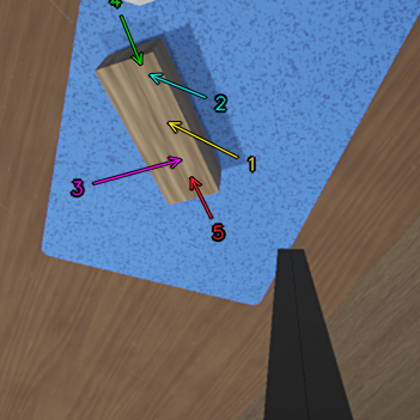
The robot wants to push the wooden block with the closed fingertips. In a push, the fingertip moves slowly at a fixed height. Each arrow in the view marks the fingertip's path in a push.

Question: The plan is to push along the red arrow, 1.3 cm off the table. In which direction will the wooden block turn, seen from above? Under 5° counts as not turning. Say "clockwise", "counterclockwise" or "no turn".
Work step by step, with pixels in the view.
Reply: The push goes from (211, 217) to (191, 178).
In the view, it goes mostly up.
The center of mass is at (165, 126).
The push's line passes through the center of mass.
Pushing up, through the center of mass, slides it with almost no turn.
Answer: no turn
